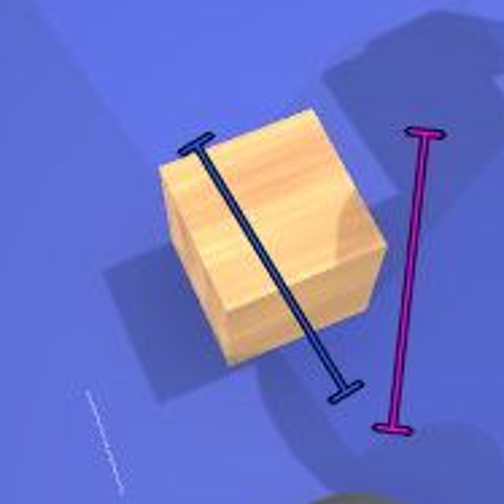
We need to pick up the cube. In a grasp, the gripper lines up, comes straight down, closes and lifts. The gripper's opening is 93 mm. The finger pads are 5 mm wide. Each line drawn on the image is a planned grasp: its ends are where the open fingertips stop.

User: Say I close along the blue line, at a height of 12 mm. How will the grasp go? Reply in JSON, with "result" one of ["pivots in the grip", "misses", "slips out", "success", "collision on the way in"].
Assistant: {"result": "success"}
